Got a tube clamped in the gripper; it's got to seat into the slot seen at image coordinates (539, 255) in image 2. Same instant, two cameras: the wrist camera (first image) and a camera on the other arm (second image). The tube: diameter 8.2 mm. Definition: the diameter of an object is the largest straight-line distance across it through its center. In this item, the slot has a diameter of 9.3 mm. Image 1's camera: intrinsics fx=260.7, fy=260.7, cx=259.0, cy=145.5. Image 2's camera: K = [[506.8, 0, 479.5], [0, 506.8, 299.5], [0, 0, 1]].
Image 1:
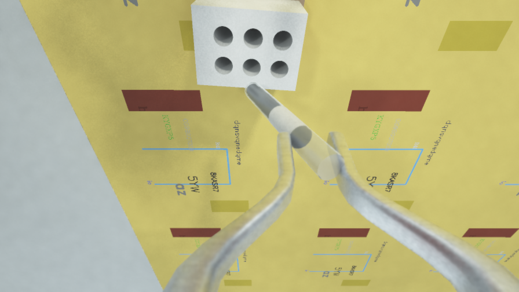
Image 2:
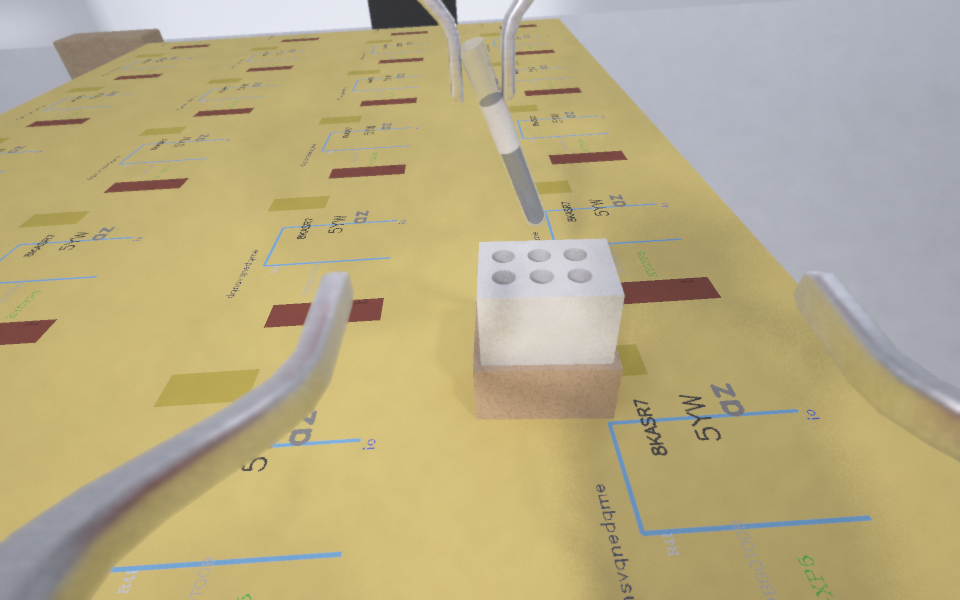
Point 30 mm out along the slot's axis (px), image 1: (249, 94)
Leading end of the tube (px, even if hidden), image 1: (250, 88)
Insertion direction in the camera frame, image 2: [0.05, 0.78, 0.62]
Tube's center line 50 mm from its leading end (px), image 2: (495, 110)
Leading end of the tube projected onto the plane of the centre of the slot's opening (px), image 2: (537, 247)
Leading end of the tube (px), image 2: (538, 223)
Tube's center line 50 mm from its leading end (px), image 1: (295, 131)
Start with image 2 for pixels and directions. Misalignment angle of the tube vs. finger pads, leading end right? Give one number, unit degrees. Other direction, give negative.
19
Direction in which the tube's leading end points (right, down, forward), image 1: [-0.32, -0.47, 0.82]
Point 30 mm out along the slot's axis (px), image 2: (541, 185)
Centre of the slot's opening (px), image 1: (251, 67)
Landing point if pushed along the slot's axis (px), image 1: (251, 79)
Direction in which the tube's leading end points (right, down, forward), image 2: [0.36, 0.63, 0.69]
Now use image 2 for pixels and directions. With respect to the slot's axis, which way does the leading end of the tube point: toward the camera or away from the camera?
Away
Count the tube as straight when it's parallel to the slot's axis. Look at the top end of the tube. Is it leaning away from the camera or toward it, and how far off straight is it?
Toward the camera, 11 degrees
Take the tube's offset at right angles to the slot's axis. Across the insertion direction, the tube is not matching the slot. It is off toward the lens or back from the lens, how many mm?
Back from the lens, 6.1 mm.
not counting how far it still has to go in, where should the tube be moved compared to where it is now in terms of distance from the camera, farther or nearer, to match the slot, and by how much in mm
nearer, 6.1 mm
